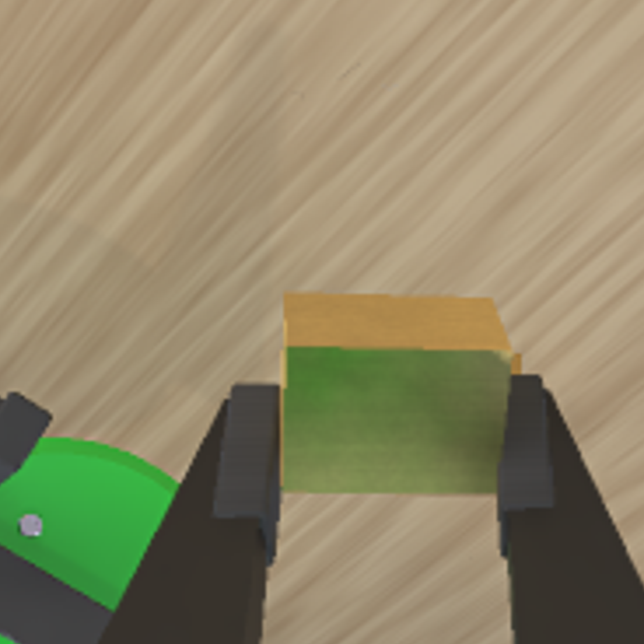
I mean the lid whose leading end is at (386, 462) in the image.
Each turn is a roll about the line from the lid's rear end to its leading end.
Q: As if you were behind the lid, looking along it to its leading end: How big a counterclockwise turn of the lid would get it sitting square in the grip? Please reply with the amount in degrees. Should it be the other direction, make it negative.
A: -6
